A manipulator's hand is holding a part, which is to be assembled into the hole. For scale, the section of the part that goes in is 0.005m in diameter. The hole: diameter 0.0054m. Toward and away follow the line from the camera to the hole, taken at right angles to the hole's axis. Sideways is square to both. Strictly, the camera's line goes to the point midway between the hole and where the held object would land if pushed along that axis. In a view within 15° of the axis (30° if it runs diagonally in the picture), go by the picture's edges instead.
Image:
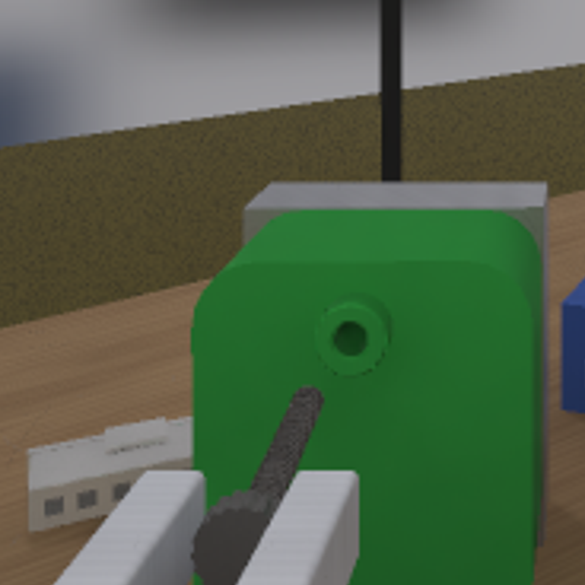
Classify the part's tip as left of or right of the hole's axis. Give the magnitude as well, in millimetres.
left, 1.4 mm

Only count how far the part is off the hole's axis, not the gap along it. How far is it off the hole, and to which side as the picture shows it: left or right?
1.4 mm to the left

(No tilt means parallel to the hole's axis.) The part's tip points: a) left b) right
a

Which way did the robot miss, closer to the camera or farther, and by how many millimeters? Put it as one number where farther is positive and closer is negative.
+10.9 mm

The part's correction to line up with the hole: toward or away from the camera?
Toward

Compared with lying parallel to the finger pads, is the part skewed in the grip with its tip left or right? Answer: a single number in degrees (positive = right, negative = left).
-3
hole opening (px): [350, 341]
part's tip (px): [308, 399]
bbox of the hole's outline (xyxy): [333, 324, 367, 358]
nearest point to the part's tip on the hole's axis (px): [349, 343]
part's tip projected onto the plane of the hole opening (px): [309, 397]
